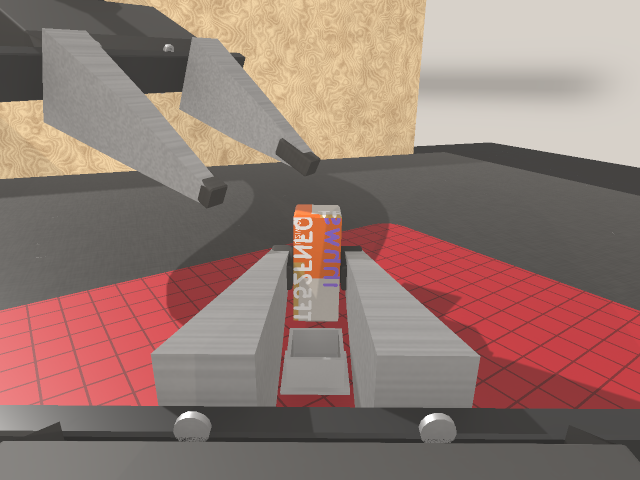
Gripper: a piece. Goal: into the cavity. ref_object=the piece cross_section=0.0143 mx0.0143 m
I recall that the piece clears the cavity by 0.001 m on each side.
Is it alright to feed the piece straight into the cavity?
Yes. It's lined up and straight, so push it straight in.
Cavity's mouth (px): [315, 342]
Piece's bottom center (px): [315, 311]
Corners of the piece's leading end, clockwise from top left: [297, 302], [334, 303], [335, 321], [295, 321]
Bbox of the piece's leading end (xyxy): [295, 302, 335, 321]
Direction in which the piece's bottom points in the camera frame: [-0.02, 0.95, 0.31]
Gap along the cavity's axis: 12 mm
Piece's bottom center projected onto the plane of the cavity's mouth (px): [315, 342]
